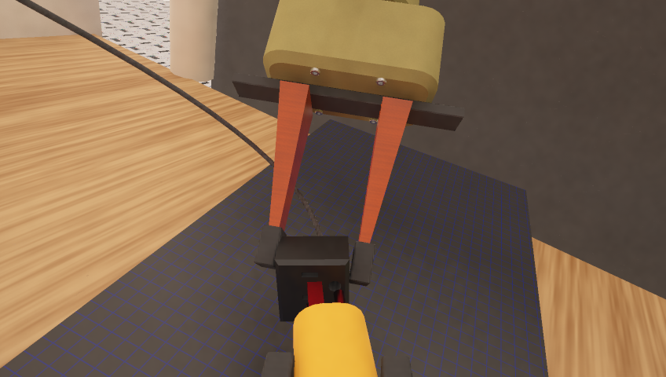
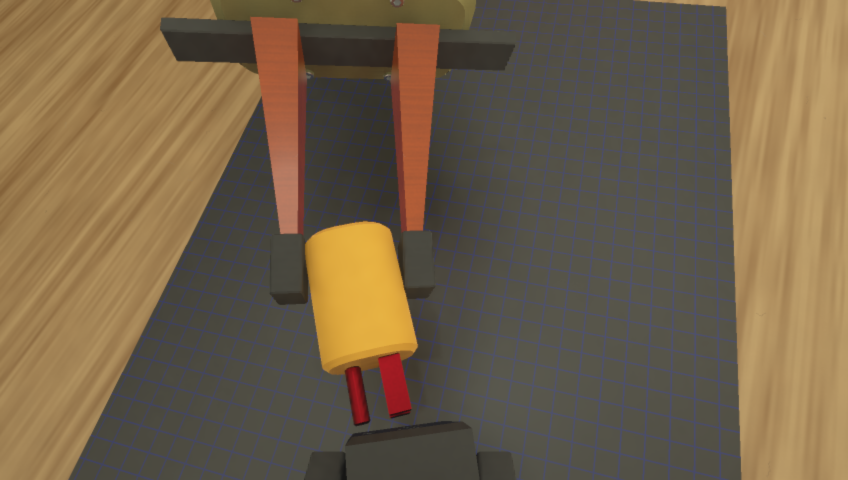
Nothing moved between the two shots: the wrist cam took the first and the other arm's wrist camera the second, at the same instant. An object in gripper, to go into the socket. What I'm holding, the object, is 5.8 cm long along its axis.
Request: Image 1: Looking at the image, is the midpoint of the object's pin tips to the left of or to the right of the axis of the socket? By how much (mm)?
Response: 1.8 mm right
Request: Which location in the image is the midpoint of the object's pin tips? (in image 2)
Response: (382, 419)
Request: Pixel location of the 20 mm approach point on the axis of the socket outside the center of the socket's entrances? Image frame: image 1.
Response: (320, 319)
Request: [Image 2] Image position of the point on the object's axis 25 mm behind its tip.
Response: (366, 334)
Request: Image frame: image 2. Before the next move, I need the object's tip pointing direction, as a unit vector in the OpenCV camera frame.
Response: [0.24, 0.89, -0.38]
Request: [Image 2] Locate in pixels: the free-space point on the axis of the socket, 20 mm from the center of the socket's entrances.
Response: (383, 357)
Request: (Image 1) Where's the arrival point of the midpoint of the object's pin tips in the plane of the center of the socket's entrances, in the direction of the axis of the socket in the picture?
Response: (325, 288)
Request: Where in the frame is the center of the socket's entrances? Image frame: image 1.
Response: (321, 286)
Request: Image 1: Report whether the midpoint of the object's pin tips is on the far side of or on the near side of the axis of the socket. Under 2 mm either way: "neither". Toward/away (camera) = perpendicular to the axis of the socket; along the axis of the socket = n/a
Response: neither
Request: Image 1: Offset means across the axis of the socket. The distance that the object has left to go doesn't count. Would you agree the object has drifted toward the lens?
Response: No
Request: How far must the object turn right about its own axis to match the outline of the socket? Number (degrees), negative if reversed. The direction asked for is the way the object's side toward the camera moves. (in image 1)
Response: -3.8
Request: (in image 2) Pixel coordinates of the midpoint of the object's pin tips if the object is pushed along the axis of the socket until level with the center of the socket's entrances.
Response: (383, 431)
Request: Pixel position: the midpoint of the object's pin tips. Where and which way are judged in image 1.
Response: (325, 293)
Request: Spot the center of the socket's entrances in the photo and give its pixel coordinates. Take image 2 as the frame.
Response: (390, 430)
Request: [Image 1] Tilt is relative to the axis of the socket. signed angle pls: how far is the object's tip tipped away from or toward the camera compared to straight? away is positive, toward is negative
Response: -3.9°
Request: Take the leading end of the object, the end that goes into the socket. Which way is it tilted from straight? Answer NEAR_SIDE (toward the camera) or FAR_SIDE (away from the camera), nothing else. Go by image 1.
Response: NEAR_SIDE
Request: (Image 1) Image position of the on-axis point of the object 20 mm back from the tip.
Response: (329, 329)
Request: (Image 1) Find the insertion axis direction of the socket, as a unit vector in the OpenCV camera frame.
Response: [0.00, -0.41, 0.91]
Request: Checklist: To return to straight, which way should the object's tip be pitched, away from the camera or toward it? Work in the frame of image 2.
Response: The tip should be pitched 3.9° away from the camera.
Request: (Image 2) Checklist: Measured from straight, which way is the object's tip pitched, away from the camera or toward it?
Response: The tip is pitched 3.9° toward the camera.
